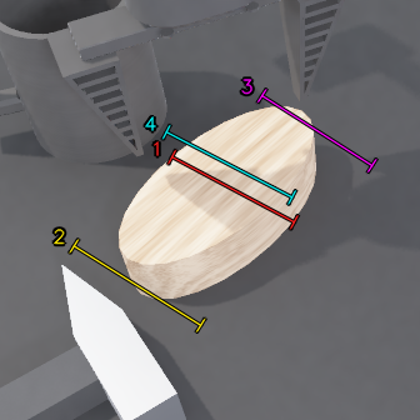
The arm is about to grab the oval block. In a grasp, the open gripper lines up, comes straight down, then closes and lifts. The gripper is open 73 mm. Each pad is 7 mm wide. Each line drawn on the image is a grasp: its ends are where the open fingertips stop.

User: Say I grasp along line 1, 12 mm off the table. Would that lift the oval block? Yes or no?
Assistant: Yes
